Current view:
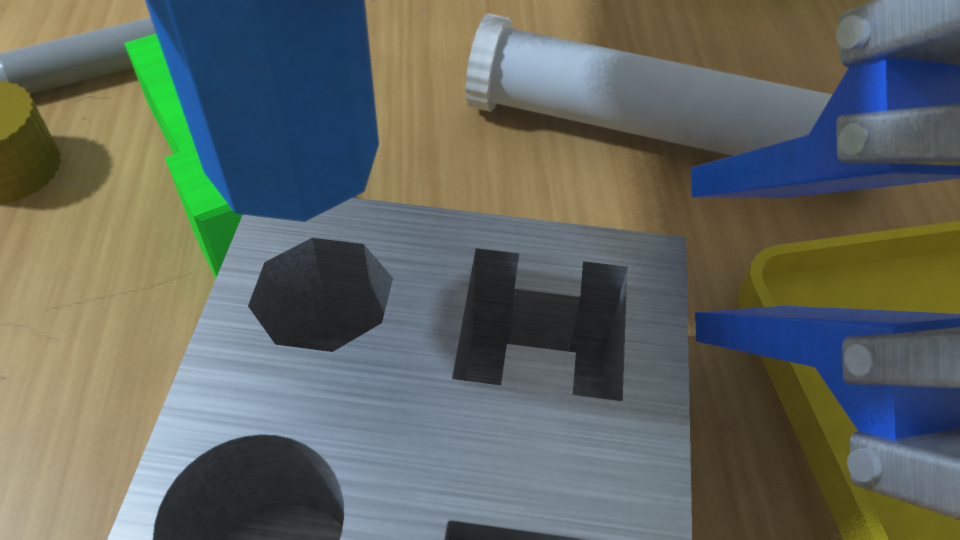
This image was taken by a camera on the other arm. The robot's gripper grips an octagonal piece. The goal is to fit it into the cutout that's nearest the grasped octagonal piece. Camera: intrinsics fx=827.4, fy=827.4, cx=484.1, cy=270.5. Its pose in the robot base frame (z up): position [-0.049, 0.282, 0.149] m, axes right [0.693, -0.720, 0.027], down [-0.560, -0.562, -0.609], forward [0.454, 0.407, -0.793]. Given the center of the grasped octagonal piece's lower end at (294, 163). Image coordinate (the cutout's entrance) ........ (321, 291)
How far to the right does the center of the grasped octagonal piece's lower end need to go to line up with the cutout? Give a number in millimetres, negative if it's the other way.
-0.1
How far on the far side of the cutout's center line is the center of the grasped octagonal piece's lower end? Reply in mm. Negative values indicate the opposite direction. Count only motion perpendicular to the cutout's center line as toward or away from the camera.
0.1
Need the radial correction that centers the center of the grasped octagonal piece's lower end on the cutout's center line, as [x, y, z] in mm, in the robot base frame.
[-0.2, 0.0, 0.0]
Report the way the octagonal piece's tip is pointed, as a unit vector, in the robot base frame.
[0.00, 0.00, -1.00]
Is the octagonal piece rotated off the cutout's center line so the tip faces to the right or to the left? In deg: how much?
0°
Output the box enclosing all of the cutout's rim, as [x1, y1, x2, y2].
[250, 238, 391, 350]
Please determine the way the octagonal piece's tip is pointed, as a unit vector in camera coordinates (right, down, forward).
[-0.03, 0.61, 0.79]
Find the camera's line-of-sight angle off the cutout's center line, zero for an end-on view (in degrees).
37°
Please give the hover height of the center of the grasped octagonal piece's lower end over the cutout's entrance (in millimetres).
31.4 mm
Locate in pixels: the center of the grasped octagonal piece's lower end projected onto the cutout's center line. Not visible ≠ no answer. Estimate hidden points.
(293, 163)
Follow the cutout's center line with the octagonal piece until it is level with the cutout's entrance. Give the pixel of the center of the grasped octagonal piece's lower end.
(322, 291)
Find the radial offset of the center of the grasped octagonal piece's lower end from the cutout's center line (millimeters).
0.2 mm
